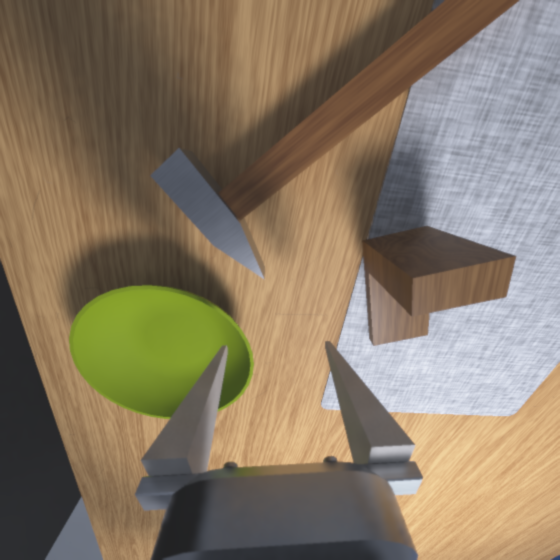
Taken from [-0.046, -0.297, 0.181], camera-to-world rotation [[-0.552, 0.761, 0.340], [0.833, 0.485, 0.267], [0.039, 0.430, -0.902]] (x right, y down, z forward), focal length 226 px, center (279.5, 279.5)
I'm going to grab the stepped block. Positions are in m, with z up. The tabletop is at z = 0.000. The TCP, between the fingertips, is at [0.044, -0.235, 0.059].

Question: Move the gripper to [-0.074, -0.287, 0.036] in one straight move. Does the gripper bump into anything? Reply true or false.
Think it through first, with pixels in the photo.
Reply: Path of the gripper's tip: [276, 345] to [313, 136]
Height above the table: 0.059 m to 0.036 m
Nothing is in the way.
Answer: false

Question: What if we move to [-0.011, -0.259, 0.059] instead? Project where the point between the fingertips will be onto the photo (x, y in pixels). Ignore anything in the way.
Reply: [293, 266]

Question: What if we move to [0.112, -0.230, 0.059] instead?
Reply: [235, 404]
